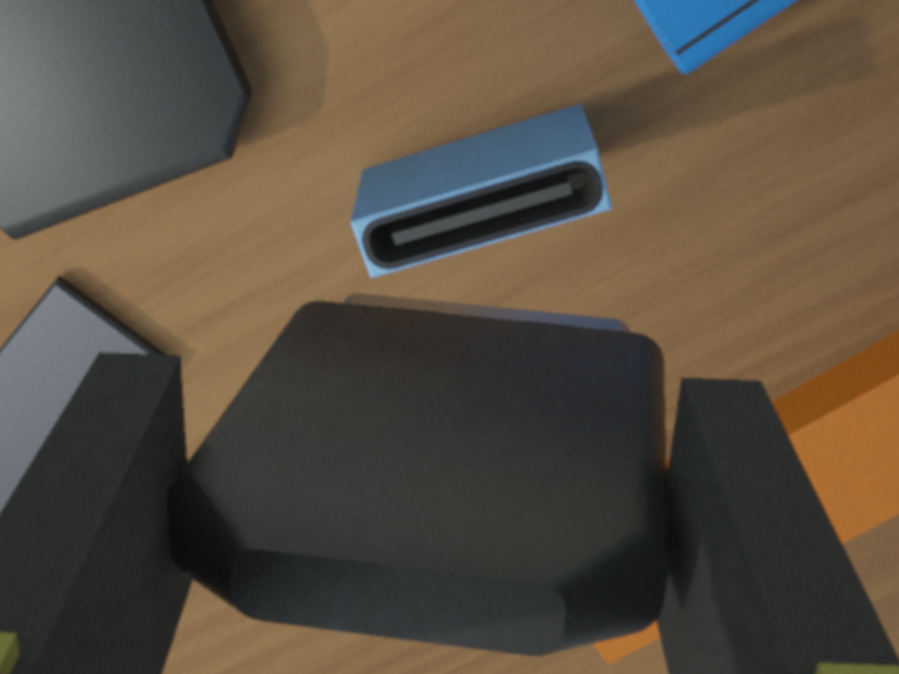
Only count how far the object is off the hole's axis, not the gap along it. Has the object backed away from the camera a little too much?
No
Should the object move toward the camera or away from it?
away
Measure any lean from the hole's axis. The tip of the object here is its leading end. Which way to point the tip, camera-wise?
Toward the camera.
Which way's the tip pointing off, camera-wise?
Away from the camera.
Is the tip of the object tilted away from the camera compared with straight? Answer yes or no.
yes
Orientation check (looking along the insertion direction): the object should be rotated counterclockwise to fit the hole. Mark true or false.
True
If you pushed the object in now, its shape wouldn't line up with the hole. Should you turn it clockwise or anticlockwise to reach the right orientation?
Turn it anticlockwise.
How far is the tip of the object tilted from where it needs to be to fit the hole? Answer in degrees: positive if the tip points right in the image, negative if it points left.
+8°
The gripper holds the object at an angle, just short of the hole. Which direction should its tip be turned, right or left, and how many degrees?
Left, 8 degrees
